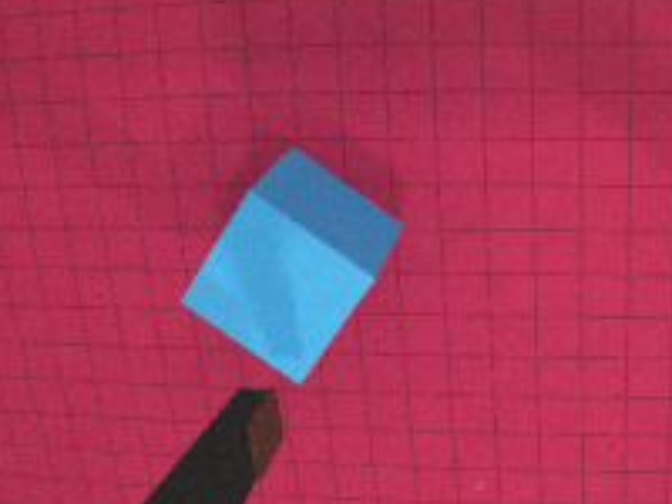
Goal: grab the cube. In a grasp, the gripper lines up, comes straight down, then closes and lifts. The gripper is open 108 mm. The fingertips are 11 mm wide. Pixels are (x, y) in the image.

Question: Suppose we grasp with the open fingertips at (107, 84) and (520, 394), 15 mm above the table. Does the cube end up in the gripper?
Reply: Yes
